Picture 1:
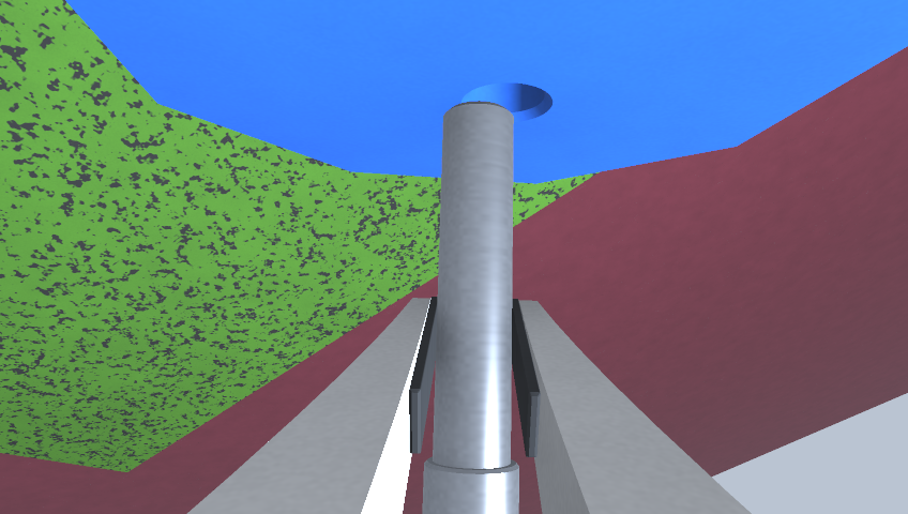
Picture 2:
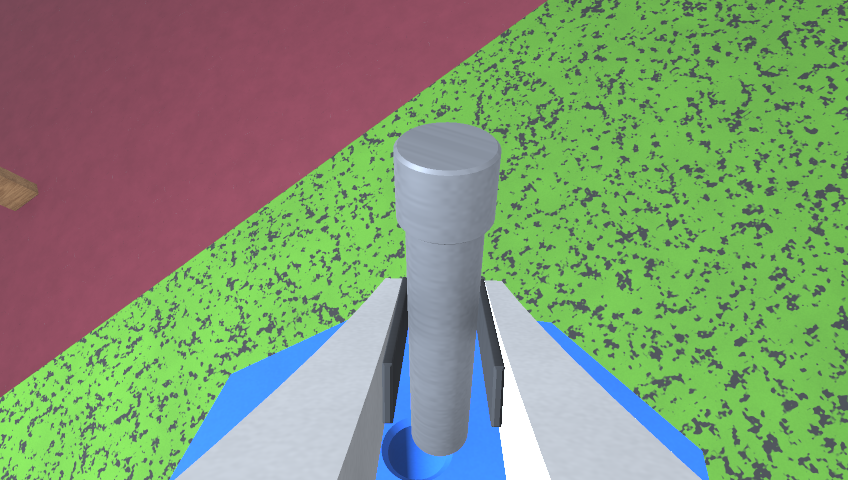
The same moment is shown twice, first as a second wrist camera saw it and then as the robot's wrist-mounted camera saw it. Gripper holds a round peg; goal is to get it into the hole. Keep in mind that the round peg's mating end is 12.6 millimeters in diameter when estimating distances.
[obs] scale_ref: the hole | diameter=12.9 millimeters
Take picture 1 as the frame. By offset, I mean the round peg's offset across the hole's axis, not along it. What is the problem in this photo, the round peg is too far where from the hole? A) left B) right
A

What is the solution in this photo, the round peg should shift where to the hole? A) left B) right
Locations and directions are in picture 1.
B

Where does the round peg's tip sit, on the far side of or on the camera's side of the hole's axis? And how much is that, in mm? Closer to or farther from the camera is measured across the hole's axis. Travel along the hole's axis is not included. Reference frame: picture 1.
Far side, 3.7 mm

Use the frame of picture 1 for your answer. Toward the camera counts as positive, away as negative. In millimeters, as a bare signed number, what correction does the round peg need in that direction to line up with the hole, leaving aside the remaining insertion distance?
3.7

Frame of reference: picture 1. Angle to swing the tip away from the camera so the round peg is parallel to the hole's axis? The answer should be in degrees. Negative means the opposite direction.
0

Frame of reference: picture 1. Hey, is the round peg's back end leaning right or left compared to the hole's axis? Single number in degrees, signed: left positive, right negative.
0
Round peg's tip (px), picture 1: (478, 114)
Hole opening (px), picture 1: (506, 104)
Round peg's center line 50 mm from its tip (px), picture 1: (472, 402)
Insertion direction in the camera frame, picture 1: [0.03, -0.98, 0.17]
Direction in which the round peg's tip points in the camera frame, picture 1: [0.03, -0.98, 0.17]
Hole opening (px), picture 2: (417, 447)
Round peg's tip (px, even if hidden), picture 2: (439, 432)
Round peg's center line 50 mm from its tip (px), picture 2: (444, 261)
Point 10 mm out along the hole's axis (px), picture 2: (416, 421)
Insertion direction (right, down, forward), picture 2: [0.00, 0.79, 0.62]
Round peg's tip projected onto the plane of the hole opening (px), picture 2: (439, 432)
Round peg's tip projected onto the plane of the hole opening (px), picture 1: (478, 113)
